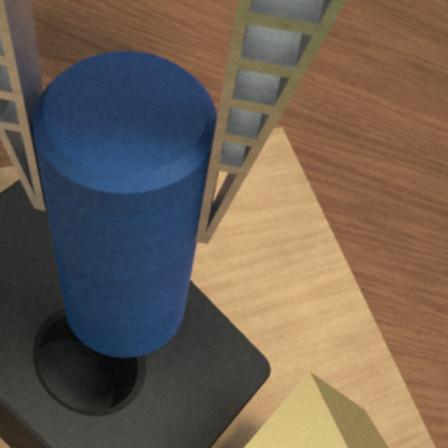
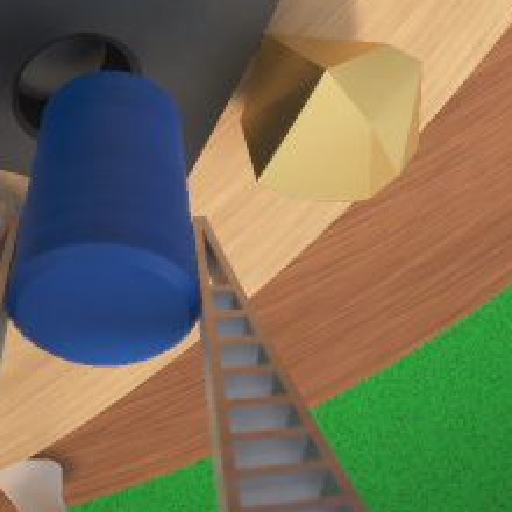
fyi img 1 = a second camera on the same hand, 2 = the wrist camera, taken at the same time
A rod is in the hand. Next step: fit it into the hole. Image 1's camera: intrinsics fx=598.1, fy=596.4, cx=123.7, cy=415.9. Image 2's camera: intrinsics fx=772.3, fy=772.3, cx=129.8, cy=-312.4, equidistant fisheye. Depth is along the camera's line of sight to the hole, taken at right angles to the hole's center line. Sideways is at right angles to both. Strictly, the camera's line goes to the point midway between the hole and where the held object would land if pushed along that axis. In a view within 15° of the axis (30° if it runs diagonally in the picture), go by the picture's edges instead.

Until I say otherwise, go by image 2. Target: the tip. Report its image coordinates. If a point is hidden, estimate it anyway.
x=110, y=124
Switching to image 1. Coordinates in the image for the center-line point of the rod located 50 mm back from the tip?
x=125, y=164
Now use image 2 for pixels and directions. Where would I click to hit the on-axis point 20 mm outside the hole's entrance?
x=103, y=131
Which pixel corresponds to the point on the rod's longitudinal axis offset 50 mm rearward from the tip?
x=104, y=269
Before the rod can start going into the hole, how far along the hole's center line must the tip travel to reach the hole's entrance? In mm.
25.4 mm
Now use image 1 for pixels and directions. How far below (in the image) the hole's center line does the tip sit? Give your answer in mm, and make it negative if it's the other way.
-5.2
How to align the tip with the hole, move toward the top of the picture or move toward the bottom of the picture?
Down
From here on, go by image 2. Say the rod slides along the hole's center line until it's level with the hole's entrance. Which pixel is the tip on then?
x=77, y=75
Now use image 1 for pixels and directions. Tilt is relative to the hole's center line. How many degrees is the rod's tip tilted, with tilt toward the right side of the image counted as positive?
20°
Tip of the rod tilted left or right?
Right
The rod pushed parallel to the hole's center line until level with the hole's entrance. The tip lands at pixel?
x=95, y=343
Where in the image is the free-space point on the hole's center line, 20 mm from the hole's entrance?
x=113, y=333
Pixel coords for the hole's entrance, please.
x=91, y=359
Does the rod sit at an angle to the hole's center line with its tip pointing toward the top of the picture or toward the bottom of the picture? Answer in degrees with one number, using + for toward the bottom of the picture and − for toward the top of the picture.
5
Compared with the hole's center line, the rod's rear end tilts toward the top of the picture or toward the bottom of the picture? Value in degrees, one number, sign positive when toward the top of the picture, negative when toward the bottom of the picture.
5
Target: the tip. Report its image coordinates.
x=124, y=307
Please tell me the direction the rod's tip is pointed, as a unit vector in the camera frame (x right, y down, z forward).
[0.00, 0.35, 0.94]
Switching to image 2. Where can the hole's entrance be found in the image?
x=78, y=92
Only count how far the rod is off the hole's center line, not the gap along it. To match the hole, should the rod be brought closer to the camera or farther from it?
Farther
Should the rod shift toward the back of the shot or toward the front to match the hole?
Toward the back
